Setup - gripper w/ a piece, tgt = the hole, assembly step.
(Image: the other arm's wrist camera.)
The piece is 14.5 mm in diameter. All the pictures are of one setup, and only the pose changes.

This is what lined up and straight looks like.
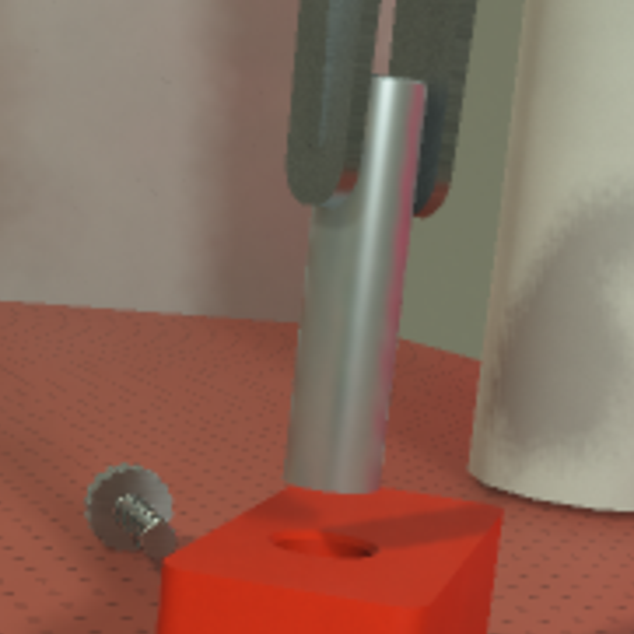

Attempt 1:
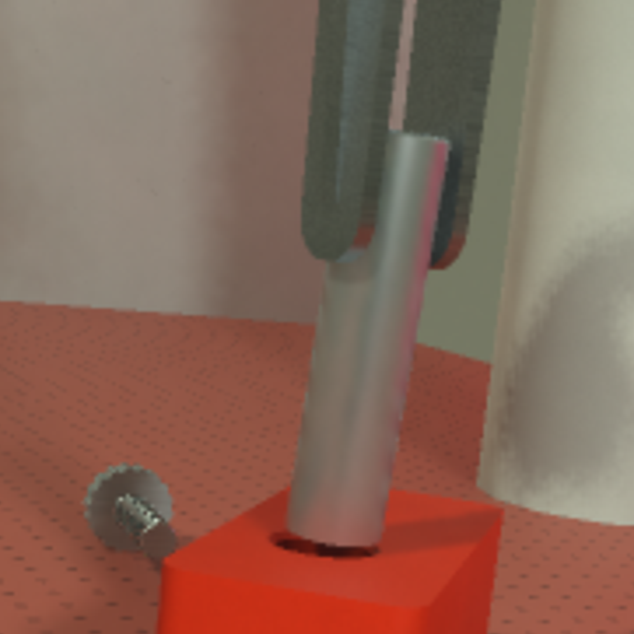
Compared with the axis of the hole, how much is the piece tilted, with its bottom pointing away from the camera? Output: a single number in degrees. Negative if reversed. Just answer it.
3.5
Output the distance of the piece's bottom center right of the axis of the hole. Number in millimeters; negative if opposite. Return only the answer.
1.1
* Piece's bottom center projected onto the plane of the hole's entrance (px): [331, 546]
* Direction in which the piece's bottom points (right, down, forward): [-0.17, 0.96, 0.24]

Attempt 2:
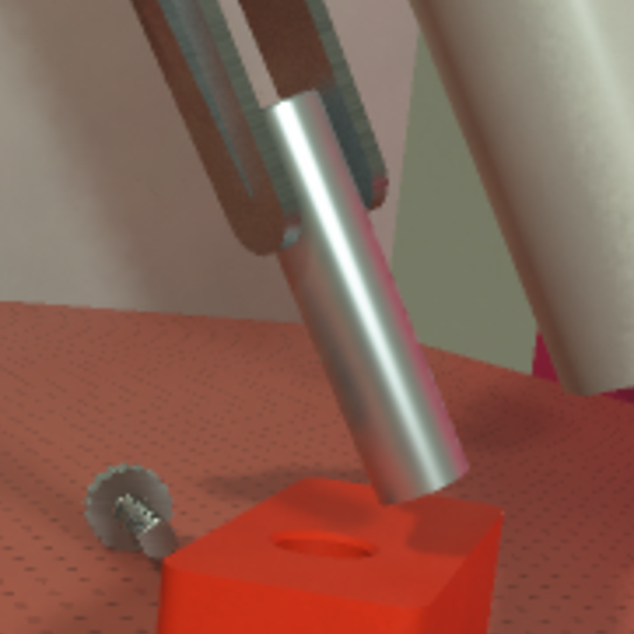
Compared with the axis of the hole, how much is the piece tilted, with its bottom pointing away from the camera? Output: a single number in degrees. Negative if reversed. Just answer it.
1.4
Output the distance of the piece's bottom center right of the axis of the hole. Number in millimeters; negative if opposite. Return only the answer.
13.7
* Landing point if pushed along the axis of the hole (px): [415, 554]
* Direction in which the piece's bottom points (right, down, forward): [0.38, 0.91, 0.18]

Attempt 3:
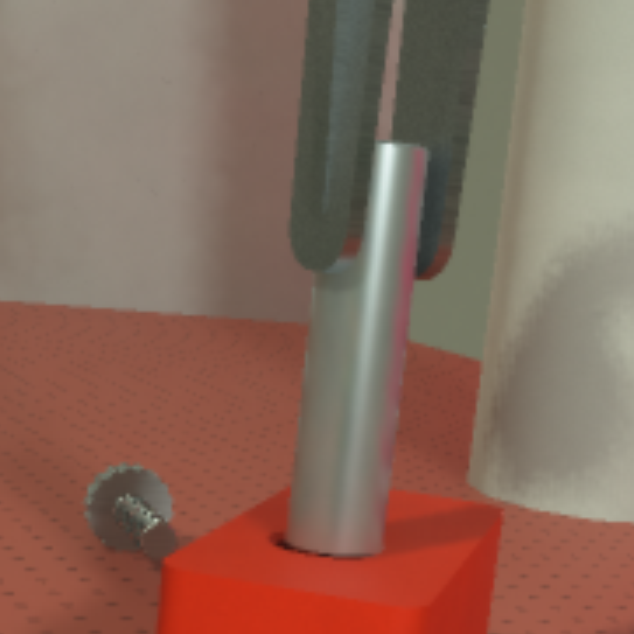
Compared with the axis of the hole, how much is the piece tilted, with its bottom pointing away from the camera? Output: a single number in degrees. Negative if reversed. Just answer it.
-2.1
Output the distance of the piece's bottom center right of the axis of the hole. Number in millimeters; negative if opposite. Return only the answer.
1.5
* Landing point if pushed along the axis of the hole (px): [333, 547]
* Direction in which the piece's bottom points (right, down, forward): [-0.12, 0.98, 0.14]
